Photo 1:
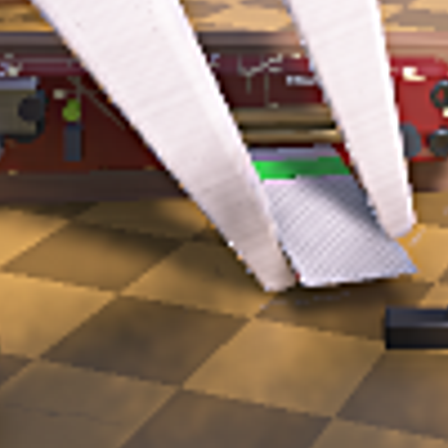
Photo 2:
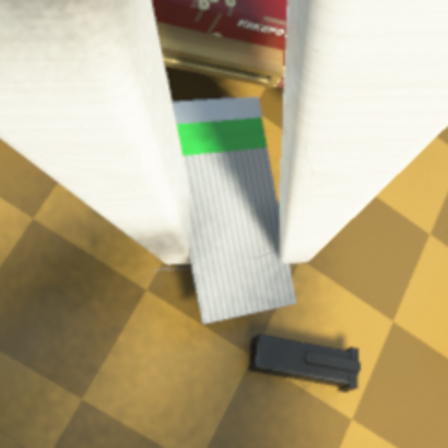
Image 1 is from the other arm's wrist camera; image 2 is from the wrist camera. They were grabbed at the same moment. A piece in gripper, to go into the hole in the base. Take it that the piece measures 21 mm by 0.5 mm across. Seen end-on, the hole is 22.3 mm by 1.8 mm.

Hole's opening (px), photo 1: [279, 127]
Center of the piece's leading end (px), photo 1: [281, 149]
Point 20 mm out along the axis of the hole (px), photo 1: [287, 163]
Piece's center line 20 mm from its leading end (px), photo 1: [318, 208]
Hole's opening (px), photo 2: [215, 67]
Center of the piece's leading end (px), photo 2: [210, 100]
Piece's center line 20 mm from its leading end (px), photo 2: [230, 204]
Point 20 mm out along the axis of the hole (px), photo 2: [216, 164]
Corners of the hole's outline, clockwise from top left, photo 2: [159, 53], [271, 76], [267, 81], [156, 58]
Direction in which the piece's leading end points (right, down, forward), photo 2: [-0.18, -0.98, -0.05]
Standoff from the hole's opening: 5 mm
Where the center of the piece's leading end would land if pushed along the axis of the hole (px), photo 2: [210, 74]
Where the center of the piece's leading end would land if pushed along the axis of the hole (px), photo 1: [279, 140]

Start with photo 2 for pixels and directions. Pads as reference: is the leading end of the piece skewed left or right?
Left

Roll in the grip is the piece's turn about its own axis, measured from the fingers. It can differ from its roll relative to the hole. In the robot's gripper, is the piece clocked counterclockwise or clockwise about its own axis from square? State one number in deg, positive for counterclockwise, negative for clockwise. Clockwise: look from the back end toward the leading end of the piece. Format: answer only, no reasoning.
-32

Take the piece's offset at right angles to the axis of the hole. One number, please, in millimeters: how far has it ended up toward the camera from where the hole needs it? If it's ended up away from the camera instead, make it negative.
-2 mm

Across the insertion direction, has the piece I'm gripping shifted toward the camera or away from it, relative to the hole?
It has shifted away from the camera.

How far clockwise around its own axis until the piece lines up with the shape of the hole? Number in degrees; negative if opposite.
-6

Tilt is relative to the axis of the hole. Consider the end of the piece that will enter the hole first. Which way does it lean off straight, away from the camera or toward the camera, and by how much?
Toward the camera, 19°

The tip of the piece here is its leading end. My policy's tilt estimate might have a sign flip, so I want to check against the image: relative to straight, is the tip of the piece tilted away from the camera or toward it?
The tip is tilted toward the camera.

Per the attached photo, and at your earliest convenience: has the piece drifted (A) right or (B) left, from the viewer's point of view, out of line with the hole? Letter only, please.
B

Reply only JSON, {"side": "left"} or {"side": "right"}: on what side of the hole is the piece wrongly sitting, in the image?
{"side": "left"}
